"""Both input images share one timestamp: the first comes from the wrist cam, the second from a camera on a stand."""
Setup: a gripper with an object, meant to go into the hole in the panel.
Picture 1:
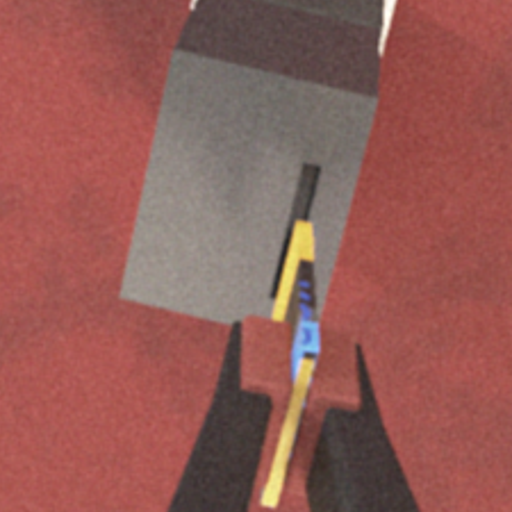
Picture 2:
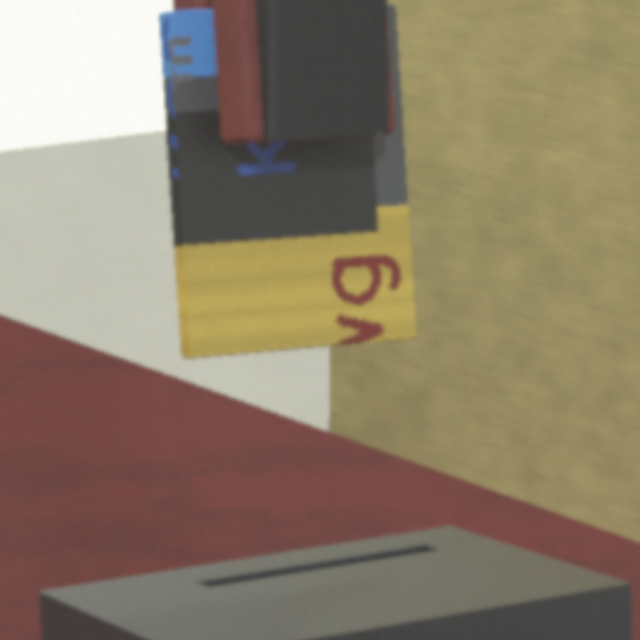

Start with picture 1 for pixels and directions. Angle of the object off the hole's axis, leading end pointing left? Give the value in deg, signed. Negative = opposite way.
+5

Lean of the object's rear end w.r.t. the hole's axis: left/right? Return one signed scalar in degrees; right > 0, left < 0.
+5

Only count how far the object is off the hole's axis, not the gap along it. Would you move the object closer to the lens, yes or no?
No

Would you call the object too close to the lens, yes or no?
Yes

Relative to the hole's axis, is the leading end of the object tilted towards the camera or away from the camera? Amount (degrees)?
2 deg towards

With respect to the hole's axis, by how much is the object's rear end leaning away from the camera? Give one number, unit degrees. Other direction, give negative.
+2
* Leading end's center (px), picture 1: (285, 292)
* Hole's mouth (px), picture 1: (295, 233)
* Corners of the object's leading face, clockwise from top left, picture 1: (297, 220), (311, 223), (275, 362), (261, 359)
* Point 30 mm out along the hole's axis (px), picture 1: (280, 329)
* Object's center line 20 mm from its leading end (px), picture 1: (287, 373)
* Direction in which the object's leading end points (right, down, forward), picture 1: [0.00, -0.34, 0.94]
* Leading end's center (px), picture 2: (300, 348)
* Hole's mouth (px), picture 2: (319, 565)
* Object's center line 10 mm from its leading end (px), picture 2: (293, 242)
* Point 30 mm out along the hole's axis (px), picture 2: (305, 254)
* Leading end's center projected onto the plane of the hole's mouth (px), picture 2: (310, 566)
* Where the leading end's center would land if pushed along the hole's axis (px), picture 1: (295, 228)

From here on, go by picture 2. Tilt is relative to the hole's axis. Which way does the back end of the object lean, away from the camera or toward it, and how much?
Away from the camera, 6 degrees.
